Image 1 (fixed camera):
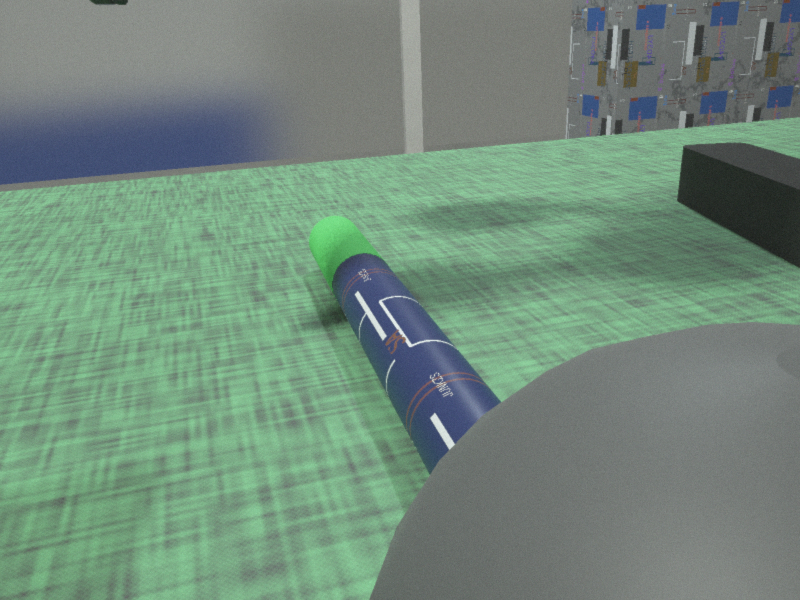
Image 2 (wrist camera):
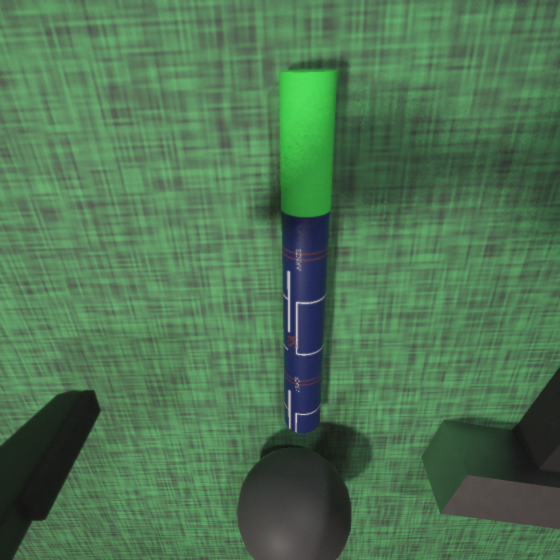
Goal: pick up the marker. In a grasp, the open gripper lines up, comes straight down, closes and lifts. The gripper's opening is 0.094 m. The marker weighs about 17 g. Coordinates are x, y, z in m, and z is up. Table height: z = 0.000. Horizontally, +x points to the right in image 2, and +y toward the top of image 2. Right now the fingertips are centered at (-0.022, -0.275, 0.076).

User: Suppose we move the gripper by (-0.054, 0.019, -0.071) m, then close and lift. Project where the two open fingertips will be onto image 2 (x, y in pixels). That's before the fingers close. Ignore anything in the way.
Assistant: (11, 196) and (291, 199)

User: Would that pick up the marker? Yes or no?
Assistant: No

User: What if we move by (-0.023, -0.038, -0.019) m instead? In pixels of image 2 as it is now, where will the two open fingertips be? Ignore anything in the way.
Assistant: (75, 442) and (396, 447)
